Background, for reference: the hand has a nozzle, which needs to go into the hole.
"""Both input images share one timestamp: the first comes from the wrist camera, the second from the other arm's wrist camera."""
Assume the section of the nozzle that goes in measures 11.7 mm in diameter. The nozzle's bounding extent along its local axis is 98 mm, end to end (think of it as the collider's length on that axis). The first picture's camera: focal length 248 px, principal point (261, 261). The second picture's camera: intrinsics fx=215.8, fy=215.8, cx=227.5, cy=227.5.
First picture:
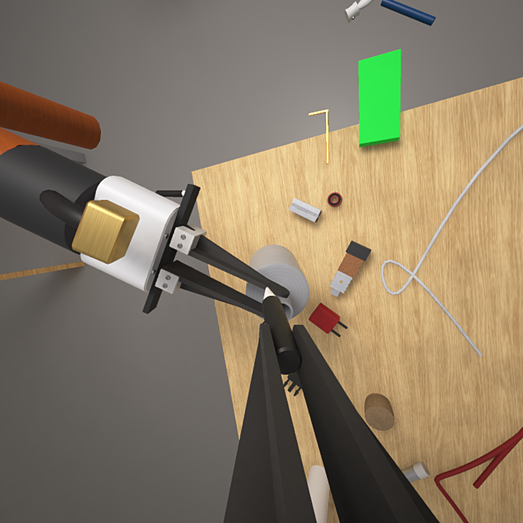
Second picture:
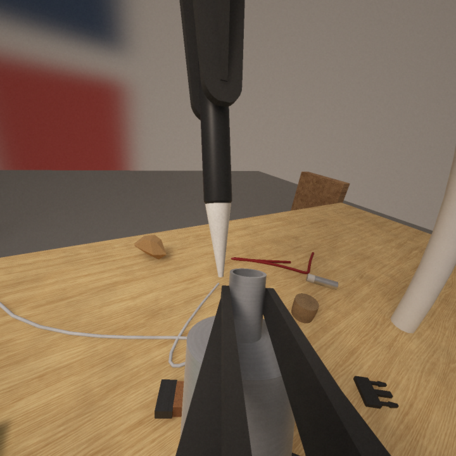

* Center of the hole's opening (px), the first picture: (280, 312)
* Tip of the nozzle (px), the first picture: (267, 288)
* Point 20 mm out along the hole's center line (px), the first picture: (283, 325)
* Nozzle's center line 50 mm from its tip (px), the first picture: (274, 314)
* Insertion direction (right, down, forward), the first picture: [-0.01, -0.29, 0.96]
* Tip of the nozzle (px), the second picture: (220, 276)
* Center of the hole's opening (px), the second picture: (248, 272)
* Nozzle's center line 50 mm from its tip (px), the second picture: (216, 166)
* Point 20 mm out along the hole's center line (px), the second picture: (250, 237)
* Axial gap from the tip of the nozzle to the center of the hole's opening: 2.5 mm
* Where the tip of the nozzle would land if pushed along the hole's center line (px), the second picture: (220, 281)
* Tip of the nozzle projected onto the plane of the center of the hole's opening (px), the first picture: (267, 287)
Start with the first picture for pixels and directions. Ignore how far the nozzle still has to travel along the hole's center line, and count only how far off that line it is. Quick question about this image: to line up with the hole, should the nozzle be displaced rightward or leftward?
It should be displaced rightward.
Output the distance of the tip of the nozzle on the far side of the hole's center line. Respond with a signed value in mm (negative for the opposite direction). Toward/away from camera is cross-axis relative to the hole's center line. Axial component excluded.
-24.0
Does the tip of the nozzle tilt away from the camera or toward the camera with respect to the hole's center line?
Away
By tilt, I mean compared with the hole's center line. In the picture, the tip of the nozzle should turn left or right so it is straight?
right
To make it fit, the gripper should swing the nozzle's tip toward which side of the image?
Right
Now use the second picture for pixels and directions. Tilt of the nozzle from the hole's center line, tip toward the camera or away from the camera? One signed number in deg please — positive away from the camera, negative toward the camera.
0
